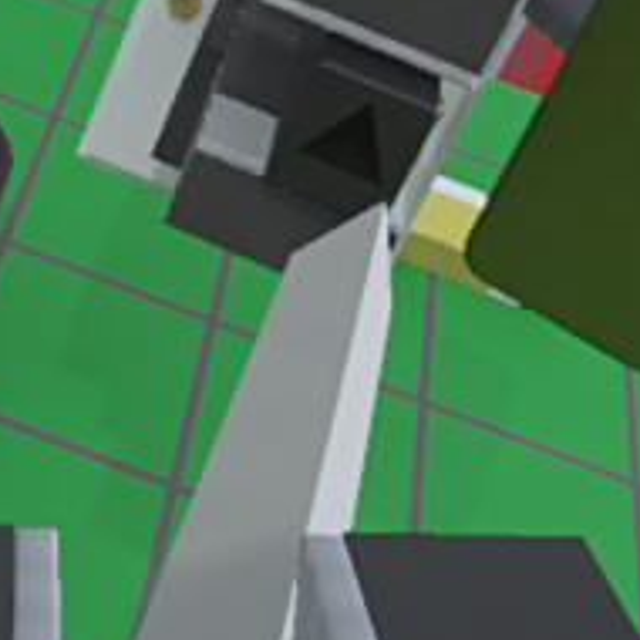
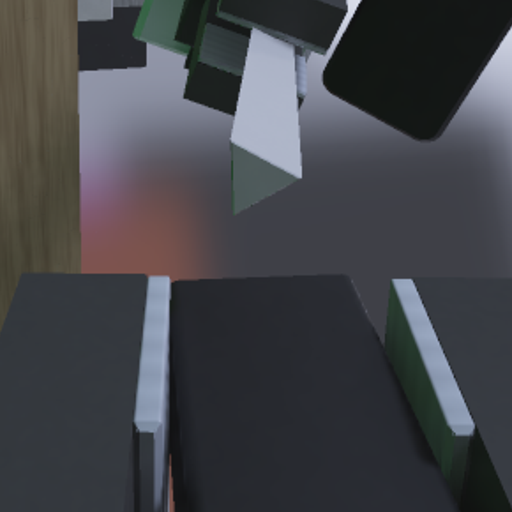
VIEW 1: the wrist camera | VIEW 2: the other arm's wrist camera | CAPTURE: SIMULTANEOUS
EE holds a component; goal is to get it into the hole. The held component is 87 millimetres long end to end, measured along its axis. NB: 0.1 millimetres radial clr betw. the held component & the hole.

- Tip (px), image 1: (356, 253)
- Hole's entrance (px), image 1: (349, 146)
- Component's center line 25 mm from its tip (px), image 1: (328, 355)
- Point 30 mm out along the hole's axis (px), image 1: (326, 295)
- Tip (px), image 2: (255, 178)
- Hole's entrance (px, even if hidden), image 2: (257, 345)
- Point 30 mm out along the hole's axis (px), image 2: (217, 181)
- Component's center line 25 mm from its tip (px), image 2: (260, 117)
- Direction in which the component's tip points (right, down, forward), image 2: [-0.10, 0.24, -0.97]
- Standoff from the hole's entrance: 29.0 mm
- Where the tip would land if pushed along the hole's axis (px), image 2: (308, 335)
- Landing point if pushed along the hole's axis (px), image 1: (374, 115)
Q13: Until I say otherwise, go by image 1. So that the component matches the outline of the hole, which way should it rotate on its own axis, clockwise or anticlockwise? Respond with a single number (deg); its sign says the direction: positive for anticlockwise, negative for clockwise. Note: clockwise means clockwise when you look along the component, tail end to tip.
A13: 2.9
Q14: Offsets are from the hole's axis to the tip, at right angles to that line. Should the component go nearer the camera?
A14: No
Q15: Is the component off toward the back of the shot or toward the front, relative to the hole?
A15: Toward the front
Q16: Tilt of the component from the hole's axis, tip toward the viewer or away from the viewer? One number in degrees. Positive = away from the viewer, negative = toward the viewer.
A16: 11.7
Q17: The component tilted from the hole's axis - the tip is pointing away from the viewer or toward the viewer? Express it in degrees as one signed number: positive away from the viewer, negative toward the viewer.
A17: 11.7
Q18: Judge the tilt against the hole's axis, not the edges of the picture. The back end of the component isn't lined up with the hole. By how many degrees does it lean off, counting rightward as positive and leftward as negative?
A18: -2.4°
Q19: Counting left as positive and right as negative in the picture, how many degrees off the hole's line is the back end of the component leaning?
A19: 2.4°
